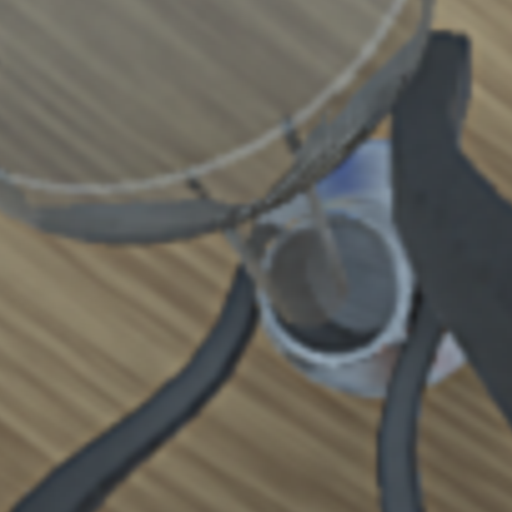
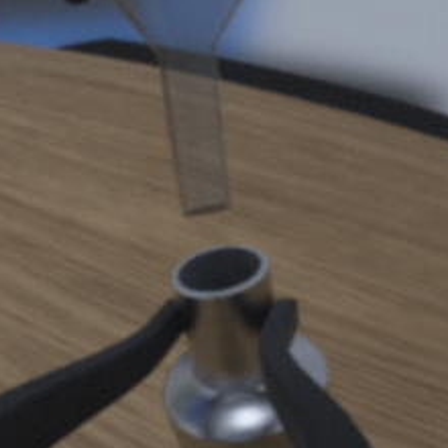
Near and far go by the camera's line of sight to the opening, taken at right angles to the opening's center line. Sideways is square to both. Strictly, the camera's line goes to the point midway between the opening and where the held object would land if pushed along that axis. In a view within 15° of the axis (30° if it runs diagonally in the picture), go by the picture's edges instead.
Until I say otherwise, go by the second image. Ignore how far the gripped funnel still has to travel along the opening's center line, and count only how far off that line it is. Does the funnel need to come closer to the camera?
Yes.
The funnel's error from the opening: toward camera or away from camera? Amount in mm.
Away from camera, 1.5 mm.
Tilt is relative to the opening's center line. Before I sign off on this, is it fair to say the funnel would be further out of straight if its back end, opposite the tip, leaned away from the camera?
Yes
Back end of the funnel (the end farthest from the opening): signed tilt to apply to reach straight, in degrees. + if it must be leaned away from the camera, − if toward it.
-29°
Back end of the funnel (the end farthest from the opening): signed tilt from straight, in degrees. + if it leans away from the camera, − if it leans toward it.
29°
